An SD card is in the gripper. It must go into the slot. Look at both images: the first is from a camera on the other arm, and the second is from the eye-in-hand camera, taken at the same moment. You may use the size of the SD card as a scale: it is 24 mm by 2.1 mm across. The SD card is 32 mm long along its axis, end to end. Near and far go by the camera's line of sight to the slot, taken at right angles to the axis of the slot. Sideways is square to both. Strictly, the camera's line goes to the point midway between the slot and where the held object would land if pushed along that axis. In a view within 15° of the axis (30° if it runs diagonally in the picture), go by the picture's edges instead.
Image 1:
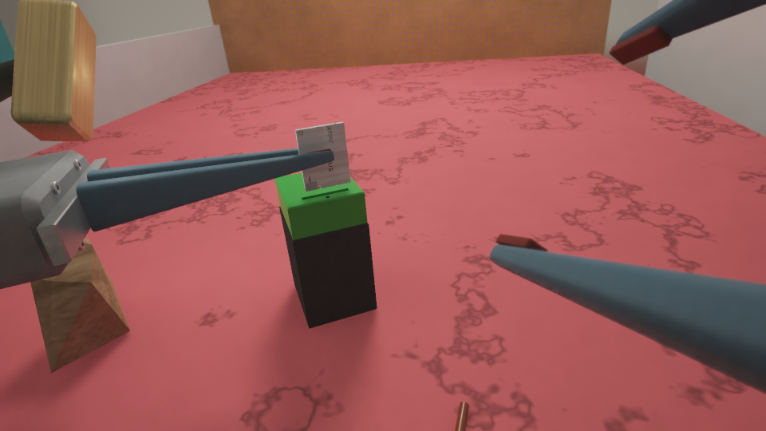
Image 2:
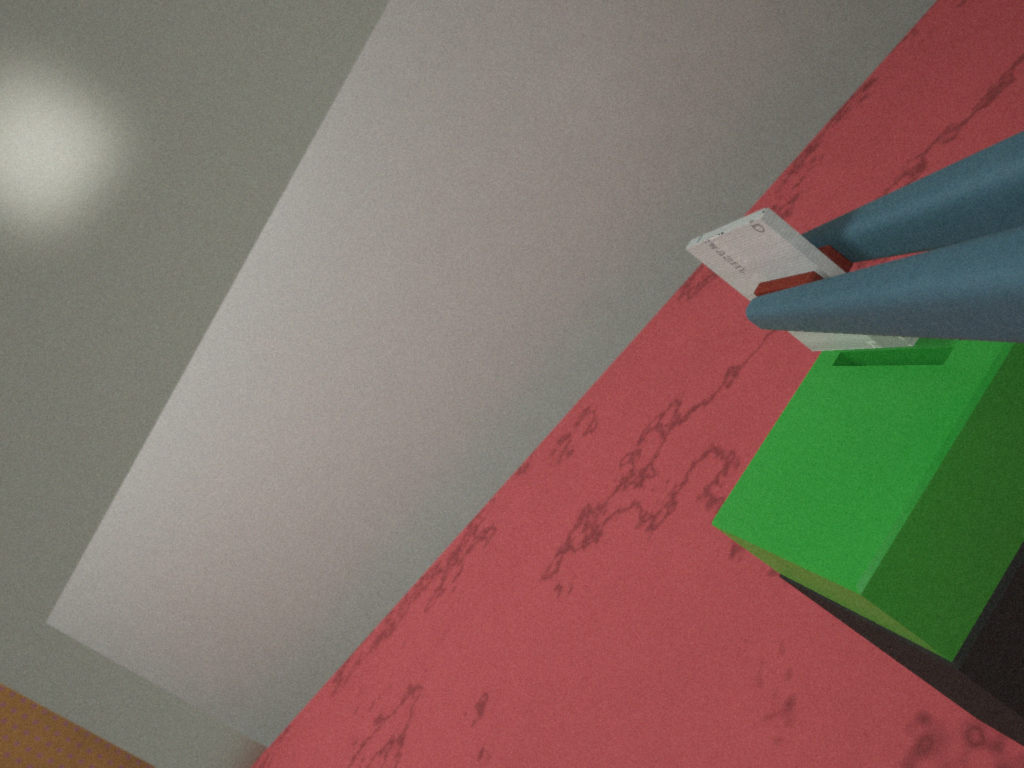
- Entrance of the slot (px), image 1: (325,194)
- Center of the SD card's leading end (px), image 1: (328,186)
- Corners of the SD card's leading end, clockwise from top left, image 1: (304,190), (349,181), (350,182), (305,191)
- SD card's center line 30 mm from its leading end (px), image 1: (320,130)
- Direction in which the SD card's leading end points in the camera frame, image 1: [0.07, 0.89, 0.45]
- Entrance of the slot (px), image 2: (886,357)
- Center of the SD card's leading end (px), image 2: (861,344)
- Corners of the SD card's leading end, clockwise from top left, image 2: (819,342), (921,335), (914,347), (813,351)
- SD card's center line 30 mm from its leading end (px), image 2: (730,237)
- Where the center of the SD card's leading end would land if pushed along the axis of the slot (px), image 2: (877,357)
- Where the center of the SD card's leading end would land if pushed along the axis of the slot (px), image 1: (329,193)
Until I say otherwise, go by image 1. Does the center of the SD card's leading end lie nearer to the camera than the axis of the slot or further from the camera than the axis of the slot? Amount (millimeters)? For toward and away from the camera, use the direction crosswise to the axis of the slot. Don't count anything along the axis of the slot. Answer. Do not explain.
Further, 0.4 mm
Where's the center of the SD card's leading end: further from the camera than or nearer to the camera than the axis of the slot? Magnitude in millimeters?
Further, 0.4 mm
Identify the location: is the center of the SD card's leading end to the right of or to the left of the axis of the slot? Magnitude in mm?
Right, 1.9 mm
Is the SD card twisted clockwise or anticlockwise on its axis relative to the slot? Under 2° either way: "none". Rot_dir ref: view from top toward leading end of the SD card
none
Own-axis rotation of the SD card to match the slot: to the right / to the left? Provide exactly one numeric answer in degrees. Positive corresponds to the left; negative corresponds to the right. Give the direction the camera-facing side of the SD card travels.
0
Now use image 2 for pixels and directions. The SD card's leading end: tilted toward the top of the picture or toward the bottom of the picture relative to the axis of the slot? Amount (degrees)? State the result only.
0°
